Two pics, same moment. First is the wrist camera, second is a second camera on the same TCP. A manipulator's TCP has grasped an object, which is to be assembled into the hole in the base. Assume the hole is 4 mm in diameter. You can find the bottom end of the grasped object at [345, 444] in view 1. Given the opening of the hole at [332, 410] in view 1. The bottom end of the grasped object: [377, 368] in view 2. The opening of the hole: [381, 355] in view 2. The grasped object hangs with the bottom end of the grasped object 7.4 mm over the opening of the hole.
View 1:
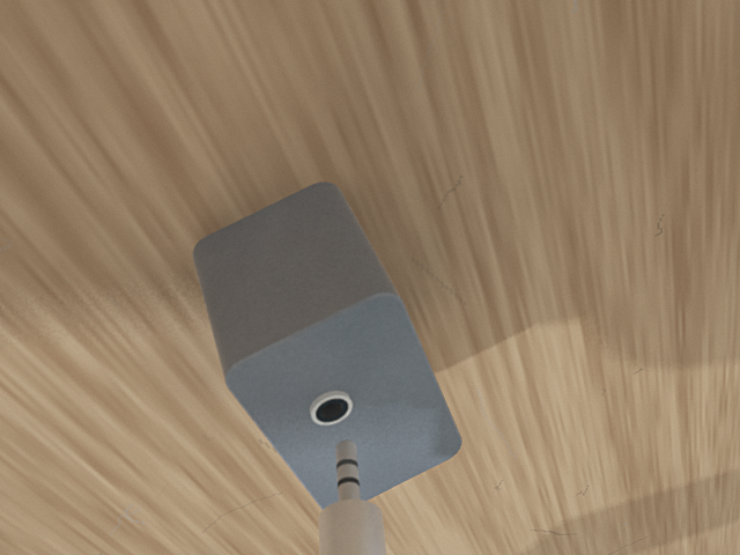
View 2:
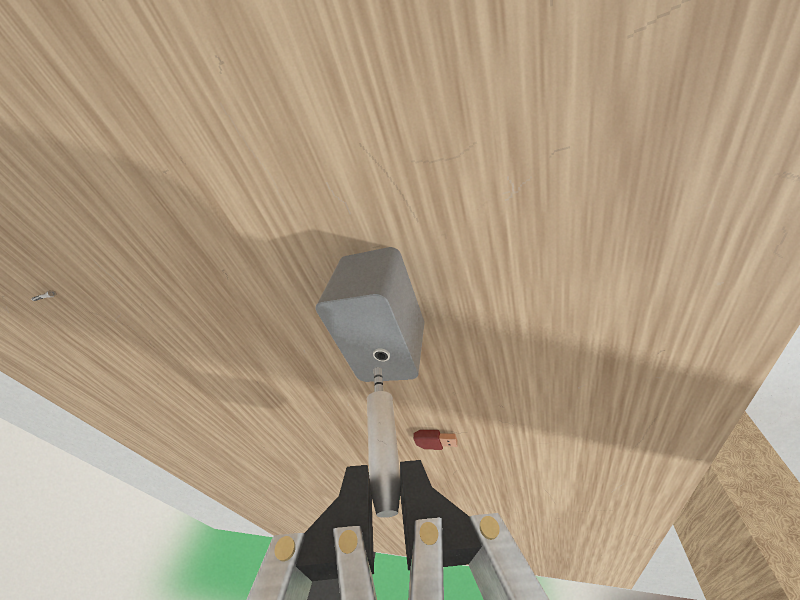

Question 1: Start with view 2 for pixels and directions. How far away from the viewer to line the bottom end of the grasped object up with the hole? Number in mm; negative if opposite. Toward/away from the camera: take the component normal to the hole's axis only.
0.5
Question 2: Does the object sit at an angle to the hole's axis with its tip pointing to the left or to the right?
left
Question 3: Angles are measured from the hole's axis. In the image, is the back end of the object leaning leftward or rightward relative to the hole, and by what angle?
Rightward, 14°
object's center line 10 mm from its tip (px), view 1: [349, 495]
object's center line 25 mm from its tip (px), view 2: [381, 425]
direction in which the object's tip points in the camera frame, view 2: [-0.08, -0.64, 0.76]
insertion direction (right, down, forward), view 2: [0.17, -0.64, 0.75]
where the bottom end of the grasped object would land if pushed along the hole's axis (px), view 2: [380, 355]
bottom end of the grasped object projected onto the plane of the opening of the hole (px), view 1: [333, 412]
